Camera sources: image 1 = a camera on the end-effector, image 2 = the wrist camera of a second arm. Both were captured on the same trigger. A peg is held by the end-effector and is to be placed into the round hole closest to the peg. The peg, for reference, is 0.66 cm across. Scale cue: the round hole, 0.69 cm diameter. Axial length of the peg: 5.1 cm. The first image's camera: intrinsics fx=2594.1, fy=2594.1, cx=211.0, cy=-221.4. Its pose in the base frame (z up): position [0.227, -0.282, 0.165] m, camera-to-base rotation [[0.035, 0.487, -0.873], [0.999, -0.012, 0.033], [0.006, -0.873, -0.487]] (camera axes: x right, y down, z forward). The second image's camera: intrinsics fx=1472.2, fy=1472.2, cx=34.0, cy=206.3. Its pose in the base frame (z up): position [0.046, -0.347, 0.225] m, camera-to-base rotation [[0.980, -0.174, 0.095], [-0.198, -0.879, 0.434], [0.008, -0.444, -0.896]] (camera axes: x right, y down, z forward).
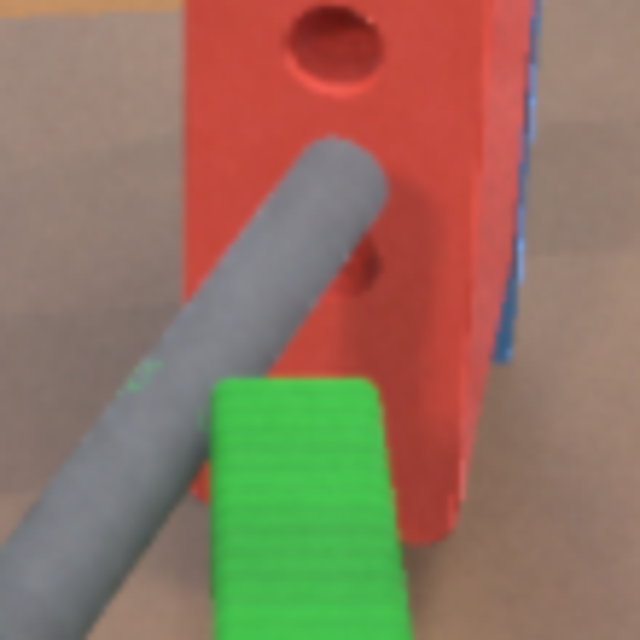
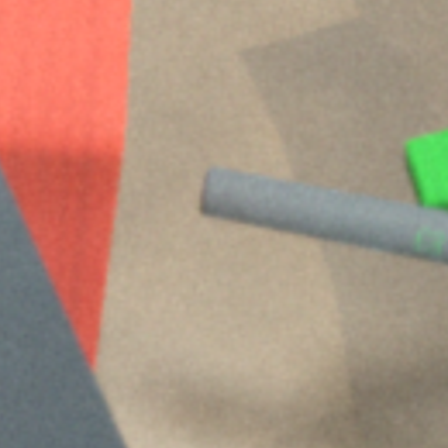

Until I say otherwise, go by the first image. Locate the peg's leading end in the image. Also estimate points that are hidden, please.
(345, 175)

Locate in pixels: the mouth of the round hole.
(333, 50)

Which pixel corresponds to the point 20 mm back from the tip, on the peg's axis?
(227, 337)

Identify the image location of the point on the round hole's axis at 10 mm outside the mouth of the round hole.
(306, 131)

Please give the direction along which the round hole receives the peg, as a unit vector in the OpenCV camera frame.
[0.23, -0.47, 0.85]

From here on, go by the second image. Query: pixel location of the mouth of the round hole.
(110, 199)

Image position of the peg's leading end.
(203, 190)

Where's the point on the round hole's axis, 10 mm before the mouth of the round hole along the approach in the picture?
(189, 204)

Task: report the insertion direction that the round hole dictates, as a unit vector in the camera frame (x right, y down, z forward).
[-1.00, -0.06, 0.02]

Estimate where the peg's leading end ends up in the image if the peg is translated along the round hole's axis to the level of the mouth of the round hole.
(111, 184)

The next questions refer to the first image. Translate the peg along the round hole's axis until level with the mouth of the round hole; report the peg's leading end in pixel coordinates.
(375, 76)

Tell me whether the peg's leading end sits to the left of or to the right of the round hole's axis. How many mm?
3 mm right

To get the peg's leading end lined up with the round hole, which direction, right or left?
Left

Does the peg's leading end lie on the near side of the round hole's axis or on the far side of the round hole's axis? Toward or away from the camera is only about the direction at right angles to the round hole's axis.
Far side

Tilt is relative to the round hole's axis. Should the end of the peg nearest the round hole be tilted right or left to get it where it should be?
left

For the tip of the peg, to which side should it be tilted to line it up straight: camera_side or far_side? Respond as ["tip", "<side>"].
["tip", "camera_side"]

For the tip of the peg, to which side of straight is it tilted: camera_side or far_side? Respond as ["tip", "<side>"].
["tip", "far_side"]

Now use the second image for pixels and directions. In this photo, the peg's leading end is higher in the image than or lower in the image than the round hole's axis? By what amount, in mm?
2 mm higher

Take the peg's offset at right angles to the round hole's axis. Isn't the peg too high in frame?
Yes
